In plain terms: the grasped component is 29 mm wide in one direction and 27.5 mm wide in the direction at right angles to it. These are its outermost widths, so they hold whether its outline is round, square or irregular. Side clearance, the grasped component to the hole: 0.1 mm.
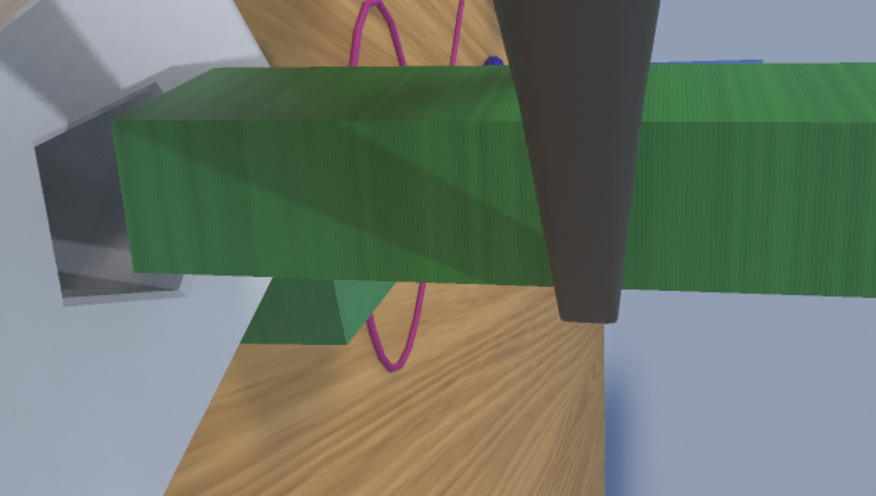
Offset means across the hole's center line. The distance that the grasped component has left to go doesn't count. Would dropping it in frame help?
Yes
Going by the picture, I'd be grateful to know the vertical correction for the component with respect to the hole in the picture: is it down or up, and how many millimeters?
Down, 3.0 mm
